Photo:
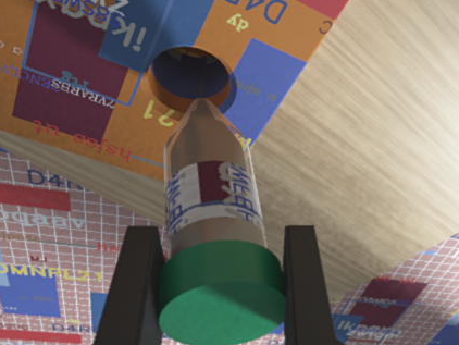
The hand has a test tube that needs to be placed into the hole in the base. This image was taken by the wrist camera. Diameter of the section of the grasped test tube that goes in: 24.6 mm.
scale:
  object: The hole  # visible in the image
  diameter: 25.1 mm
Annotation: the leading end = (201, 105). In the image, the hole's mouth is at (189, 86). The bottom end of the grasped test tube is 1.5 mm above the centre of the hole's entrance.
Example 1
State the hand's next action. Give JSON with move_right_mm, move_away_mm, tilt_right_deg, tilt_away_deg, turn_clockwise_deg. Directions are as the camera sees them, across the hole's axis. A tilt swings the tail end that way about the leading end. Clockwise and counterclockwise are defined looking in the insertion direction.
{"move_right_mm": -4.3, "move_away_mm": -5.5, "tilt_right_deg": -7, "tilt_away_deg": 1, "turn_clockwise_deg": 0}

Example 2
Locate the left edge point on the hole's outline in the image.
(147, 80)

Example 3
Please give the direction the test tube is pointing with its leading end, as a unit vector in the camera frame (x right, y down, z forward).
[-0.18, -0.78, 0.61]

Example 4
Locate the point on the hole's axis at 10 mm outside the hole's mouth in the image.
(186, 107)

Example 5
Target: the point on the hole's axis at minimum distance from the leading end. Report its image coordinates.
(188, 89)

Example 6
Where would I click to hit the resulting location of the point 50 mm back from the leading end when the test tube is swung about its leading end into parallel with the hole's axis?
(191, 231)

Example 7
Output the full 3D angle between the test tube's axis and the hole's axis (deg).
7°
